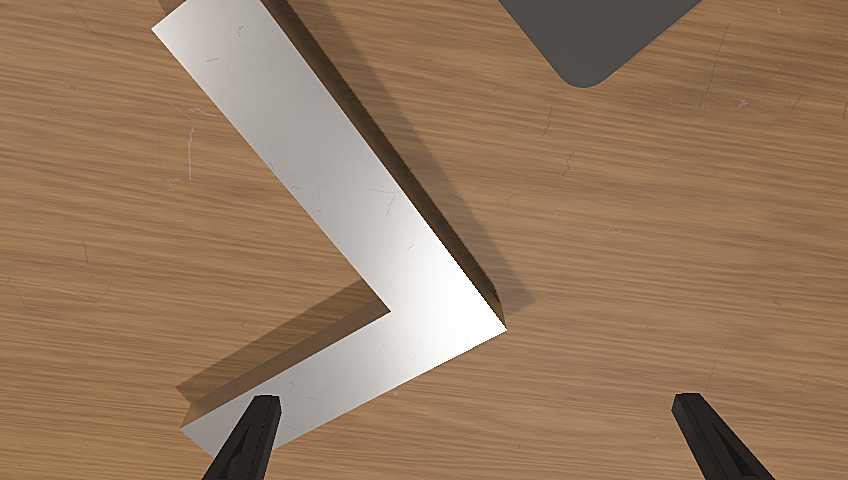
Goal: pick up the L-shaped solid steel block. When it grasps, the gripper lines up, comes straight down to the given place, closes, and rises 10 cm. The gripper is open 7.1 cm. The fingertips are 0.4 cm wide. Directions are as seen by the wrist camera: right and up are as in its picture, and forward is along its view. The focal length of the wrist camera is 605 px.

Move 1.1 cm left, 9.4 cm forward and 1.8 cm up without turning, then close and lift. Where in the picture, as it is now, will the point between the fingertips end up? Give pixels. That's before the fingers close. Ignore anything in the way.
(419, 272)

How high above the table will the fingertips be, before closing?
1.2 cm

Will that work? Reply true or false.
false

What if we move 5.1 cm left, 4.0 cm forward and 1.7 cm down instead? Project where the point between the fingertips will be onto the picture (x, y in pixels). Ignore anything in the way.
(255, 427)

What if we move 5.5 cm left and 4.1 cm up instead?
(175, 178)

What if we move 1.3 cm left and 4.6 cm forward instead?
(412, 354)

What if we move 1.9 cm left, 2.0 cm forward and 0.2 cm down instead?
(378, 386)
